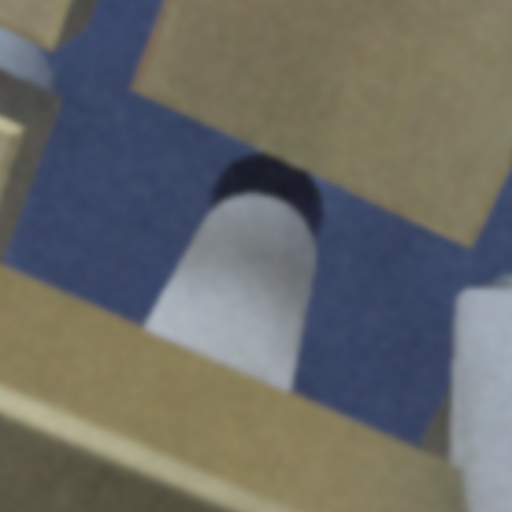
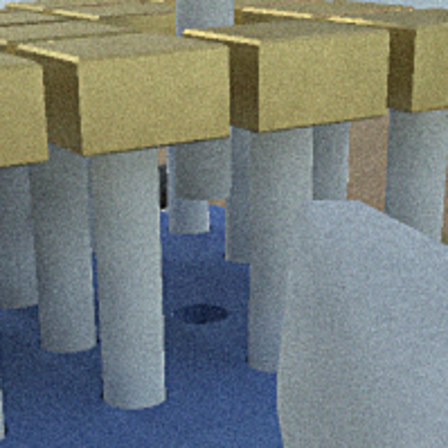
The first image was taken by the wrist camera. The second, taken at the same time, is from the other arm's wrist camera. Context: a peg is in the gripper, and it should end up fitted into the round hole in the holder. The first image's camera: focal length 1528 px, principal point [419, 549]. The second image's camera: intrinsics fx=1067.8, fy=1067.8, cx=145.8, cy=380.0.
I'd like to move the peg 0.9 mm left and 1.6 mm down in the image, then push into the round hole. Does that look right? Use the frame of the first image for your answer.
Yes. It's already straight, so go ahead.
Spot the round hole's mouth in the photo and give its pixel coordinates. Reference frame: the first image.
[266, 210]
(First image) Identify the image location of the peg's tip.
[255, 255]
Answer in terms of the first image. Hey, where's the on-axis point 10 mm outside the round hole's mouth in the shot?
[257, 237]
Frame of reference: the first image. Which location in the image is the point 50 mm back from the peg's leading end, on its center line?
[166, 495]
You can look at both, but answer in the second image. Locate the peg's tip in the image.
[202, 193]
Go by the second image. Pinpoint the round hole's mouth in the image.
[200, 313]
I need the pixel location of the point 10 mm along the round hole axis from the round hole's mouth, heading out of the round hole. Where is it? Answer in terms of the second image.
[199, 260]
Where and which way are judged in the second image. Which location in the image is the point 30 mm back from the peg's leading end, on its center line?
[205, 6]
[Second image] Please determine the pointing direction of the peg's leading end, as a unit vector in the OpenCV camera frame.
[0.01, 0.91, 0.42]
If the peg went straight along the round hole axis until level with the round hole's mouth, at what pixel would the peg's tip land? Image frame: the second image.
[204, 316]
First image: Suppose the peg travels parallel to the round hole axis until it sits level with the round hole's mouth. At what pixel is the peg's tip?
[275, 193]
